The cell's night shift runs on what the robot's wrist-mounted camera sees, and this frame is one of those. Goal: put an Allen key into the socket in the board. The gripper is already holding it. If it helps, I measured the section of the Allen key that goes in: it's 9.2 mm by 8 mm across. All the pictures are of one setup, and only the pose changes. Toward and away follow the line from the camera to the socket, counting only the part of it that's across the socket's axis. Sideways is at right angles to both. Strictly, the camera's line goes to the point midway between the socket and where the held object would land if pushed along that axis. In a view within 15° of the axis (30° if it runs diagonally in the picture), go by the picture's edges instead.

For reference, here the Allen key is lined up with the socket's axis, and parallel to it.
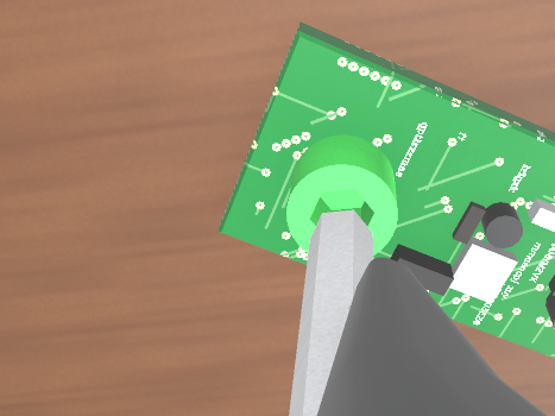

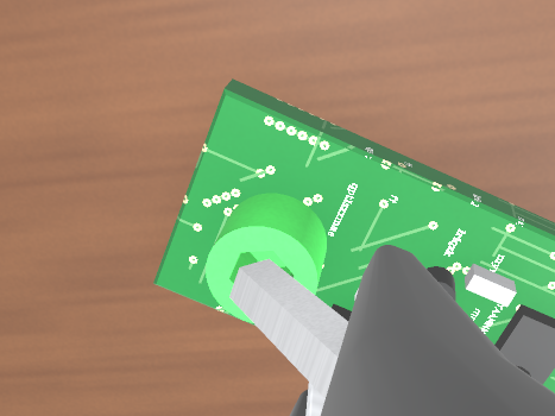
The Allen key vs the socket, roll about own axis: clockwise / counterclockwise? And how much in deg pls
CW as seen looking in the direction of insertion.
0 degrees
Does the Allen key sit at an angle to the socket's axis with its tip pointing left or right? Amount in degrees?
25 degrees left
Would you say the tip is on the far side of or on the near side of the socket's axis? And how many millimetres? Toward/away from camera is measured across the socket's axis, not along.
0 mm
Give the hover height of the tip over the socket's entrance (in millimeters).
3

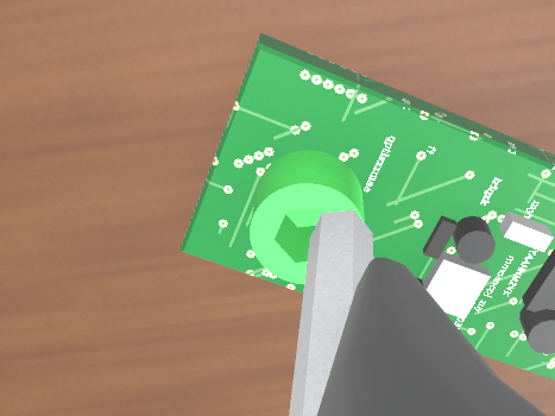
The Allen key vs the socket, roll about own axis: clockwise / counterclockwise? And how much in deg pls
0 degrees
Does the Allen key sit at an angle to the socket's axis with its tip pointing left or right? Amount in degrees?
2 degrees right
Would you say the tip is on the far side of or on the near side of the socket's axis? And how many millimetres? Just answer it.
1 mm to the near side
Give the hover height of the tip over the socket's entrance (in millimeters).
0

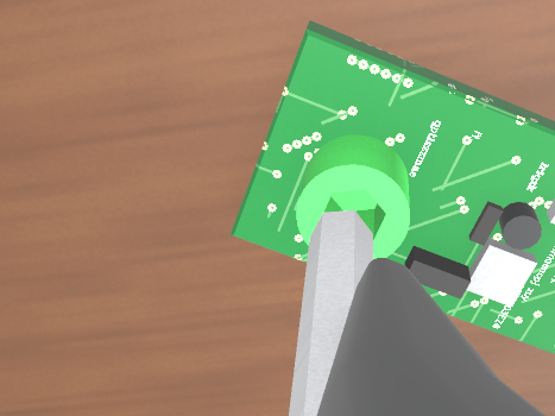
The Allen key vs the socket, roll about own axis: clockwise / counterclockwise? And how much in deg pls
4 degrees clockwise
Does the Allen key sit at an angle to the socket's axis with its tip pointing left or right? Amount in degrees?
2 degrees left
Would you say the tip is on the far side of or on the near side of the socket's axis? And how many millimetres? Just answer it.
1 mm to the far side
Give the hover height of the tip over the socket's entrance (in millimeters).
3

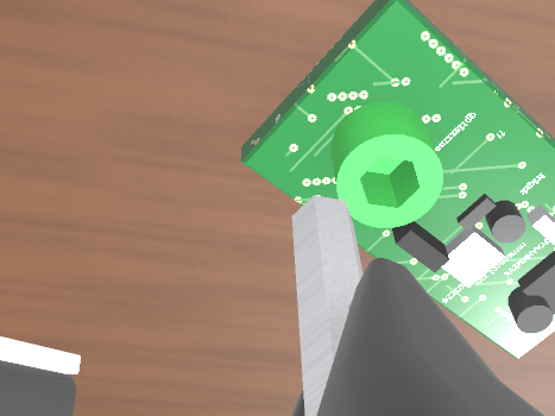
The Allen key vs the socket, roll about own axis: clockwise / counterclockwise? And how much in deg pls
2 degrees clockwise
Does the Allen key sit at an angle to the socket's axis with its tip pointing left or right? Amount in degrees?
0 degrees
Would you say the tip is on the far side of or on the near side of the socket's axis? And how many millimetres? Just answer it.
3 mm to the near side
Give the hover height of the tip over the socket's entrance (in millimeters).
11

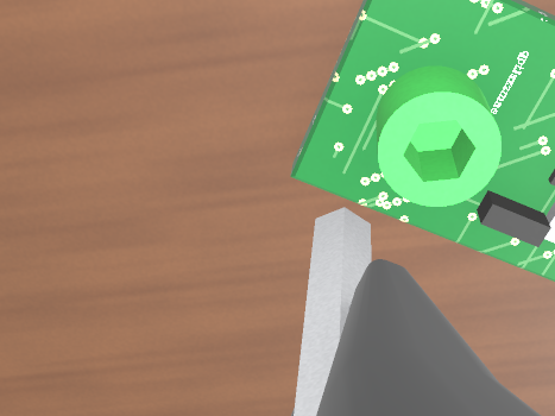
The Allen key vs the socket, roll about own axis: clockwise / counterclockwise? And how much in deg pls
18 degrees counterclockwise
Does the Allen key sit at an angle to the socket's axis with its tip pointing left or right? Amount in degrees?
0 degrees
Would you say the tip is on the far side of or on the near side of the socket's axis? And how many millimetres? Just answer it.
11 mm to the far side
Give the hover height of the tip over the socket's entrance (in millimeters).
0
